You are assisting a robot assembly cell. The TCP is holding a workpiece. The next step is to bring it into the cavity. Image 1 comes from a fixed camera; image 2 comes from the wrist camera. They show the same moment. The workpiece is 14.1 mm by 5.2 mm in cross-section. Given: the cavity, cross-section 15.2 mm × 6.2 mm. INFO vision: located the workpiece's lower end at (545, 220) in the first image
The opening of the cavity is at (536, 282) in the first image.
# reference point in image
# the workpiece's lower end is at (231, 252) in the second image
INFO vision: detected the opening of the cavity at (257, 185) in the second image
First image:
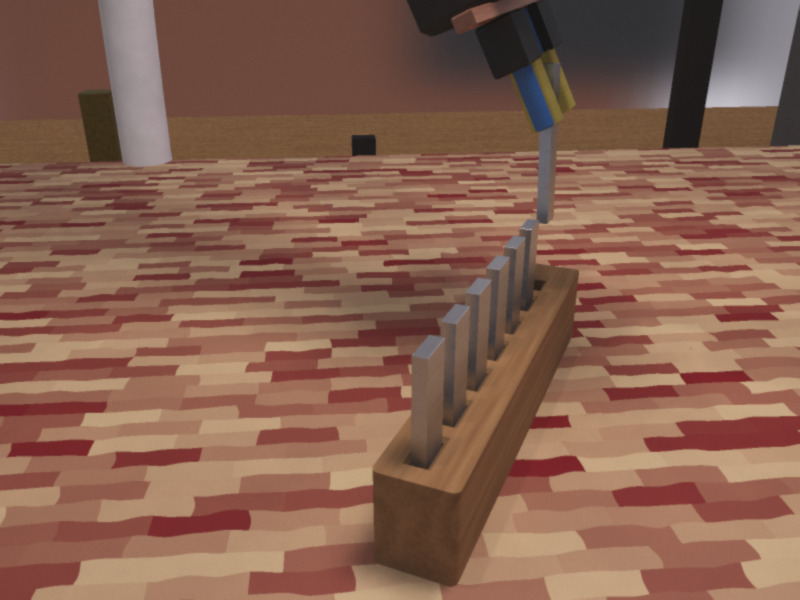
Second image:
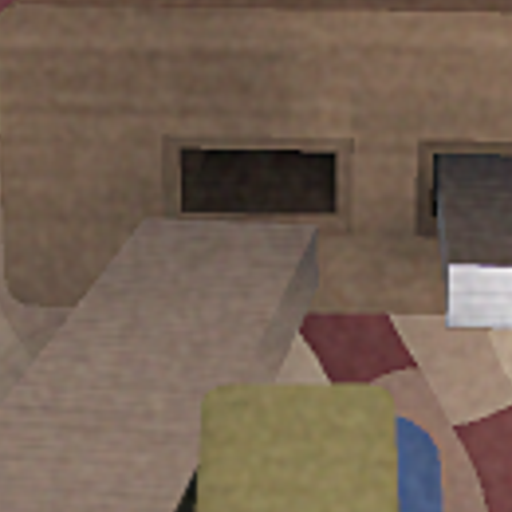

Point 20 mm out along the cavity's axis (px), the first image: (539, 244)
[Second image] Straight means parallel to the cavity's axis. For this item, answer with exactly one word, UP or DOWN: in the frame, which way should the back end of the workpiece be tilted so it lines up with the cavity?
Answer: UP
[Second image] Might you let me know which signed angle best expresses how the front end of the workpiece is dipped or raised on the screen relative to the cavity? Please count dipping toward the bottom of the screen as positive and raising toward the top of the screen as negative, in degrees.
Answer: -3.6°
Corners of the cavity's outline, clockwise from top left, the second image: (178, 151), (336, 154), (335, 219), (179, 216)
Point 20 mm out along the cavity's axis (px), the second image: (241, 236)
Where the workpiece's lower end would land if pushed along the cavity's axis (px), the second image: (258, 168)
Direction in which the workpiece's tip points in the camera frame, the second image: [0.15, -0.45, 0.88]
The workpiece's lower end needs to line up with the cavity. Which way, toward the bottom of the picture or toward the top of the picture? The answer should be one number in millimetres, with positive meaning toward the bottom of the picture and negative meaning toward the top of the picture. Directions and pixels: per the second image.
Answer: 2
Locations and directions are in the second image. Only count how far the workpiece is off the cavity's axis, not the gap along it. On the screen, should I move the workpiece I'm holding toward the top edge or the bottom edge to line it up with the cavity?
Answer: bottom
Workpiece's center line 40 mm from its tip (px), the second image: (111, 451)
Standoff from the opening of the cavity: 32 mm
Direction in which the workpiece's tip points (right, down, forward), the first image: [0.02, 0.95, 0.30]
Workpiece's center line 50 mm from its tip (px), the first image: (549, 110)
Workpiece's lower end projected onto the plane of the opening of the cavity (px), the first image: (539, 283)
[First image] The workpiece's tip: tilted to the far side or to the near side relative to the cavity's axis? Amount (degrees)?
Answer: Near side, 6.9°
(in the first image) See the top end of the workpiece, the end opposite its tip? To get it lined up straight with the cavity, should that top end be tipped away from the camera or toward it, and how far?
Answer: Toward the camera, 6.9 degrees.
